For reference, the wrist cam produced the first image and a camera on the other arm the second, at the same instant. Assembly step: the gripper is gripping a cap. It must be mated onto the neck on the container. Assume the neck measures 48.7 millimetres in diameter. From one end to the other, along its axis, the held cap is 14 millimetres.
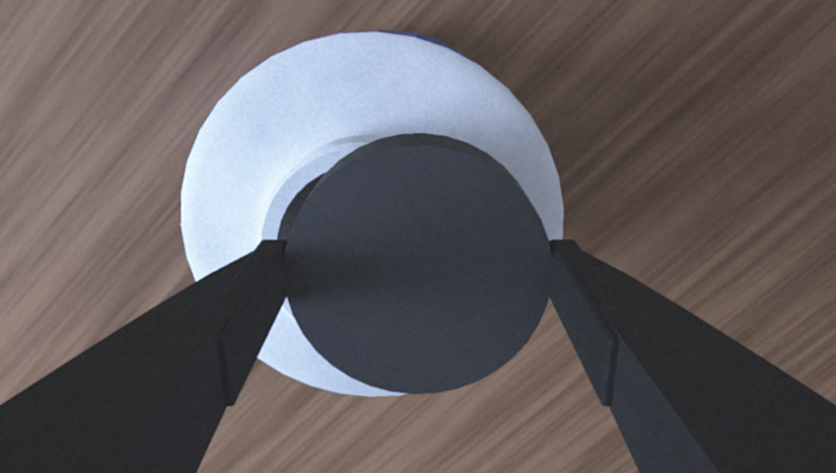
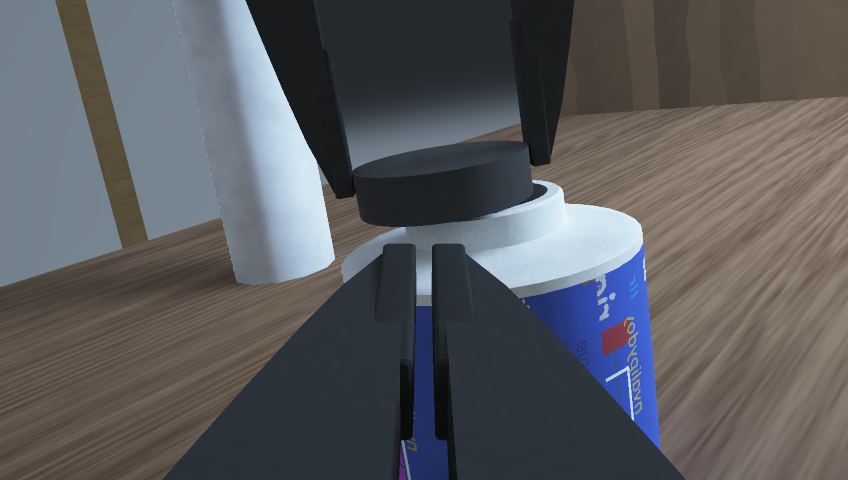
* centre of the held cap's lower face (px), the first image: [418, 253]
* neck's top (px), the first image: [368, 253]
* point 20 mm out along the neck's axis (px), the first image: [359, 290]
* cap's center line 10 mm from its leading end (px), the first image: [418, 270]
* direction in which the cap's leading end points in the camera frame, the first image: [0.00, -0.32, 0.95]
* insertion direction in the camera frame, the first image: [0.00, -0.32, 0.95]
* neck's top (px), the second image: [481, 197]
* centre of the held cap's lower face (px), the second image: [446, 202]
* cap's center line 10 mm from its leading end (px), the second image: [441, 170]
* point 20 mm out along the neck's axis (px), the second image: [472, 132]
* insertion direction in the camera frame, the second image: [0.15, 0.96, 0.25]
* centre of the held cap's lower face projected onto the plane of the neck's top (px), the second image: [446, 203]
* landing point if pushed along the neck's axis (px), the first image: [418, 253]
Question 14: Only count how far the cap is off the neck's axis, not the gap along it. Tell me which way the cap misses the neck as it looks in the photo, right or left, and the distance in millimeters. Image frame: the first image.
Right, 11 millimeters
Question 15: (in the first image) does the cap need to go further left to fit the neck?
yes
